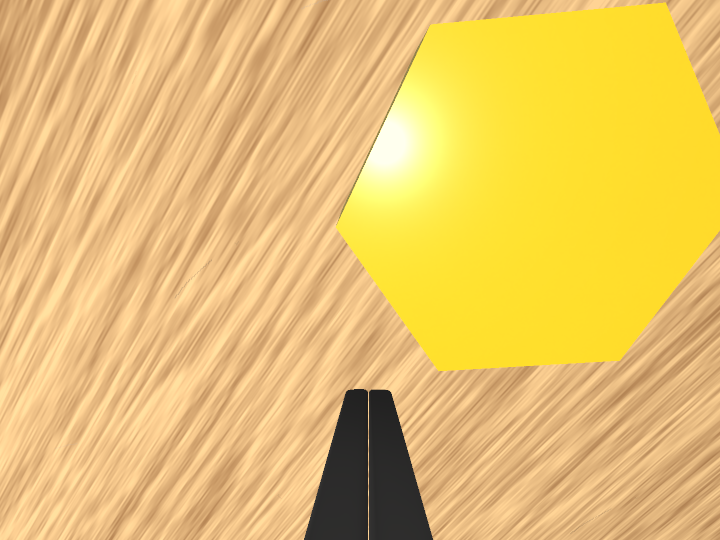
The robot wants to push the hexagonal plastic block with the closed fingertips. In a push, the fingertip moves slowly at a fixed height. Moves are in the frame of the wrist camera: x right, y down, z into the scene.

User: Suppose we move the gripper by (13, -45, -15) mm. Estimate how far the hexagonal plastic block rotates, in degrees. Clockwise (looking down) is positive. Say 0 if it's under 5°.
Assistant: 12

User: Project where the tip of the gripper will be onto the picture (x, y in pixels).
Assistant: (417, 245)

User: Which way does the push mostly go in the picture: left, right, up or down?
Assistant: up
